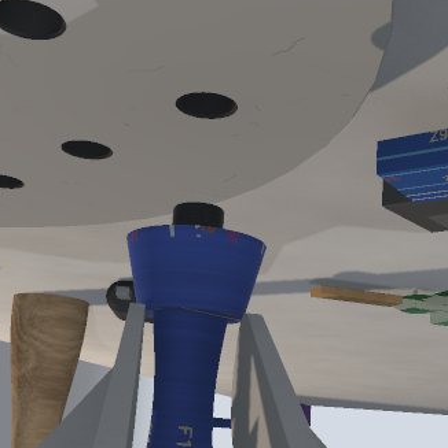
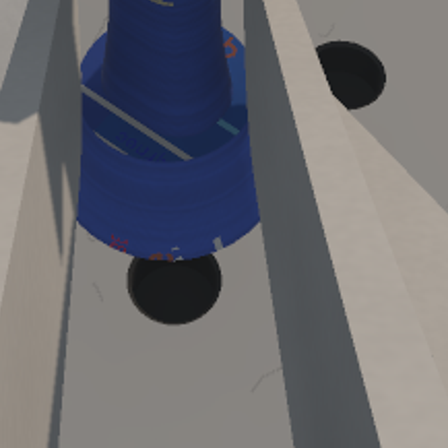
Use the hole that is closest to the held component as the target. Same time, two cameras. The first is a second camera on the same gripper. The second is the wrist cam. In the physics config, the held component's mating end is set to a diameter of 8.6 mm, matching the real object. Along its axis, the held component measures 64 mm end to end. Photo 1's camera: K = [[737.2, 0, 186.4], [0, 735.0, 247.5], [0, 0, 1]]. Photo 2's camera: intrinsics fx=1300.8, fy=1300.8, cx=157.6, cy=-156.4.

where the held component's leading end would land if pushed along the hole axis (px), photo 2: x=172, y=272
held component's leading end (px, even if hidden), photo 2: x=169, y=185
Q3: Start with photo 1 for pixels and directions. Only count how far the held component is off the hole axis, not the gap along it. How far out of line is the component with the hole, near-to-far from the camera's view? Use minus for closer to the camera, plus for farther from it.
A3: +0.9 mm
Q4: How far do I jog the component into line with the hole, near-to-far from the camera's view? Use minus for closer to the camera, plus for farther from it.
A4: -0.9 mm
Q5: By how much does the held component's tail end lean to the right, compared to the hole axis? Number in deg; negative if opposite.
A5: 0
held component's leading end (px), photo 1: x=199, y=209
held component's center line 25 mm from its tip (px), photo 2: x=165, y=38
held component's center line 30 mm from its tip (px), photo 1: x=184, y=390
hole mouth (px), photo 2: x=174, y=279
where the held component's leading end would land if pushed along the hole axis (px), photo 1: x=207, y=108
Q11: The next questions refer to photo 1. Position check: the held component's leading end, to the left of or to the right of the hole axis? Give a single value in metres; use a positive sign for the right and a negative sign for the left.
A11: 0.0001
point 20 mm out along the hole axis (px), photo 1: x=197, y=217
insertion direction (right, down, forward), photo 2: [0.02, 0.72, 0.70]
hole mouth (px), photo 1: x=206, y=106
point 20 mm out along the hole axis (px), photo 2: x=171, y=184
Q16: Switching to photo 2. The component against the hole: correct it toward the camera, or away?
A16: toward the camera
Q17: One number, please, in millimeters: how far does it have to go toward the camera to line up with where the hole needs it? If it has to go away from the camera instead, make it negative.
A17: +0.8 mm
